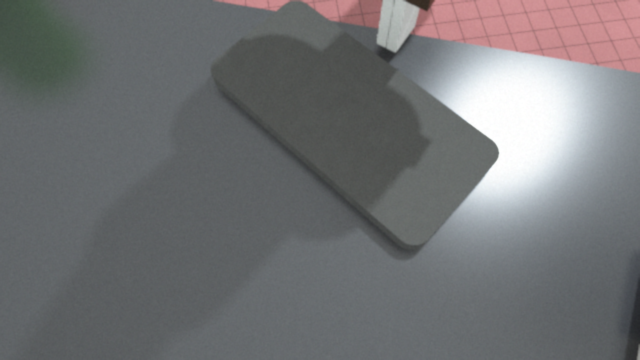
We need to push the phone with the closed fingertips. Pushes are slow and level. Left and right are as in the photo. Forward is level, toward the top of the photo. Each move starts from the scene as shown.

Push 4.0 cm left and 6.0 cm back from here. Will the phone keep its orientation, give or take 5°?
No.

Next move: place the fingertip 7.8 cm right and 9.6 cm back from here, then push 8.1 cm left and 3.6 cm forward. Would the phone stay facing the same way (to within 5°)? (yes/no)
yes

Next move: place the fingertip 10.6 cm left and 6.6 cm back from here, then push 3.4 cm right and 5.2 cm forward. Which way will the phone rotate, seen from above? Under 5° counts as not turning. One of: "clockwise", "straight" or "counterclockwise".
clockwise

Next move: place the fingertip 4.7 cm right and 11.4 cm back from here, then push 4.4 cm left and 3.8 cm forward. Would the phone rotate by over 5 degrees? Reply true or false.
false

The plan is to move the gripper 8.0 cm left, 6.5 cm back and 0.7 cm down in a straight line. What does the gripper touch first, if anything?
The phone

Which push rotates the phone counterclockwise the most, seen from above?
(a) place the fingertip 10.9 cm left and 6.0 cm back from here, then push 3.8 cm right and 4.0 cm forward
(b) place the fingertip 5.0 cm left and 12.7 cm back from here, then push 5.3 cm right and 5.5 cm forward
(b)
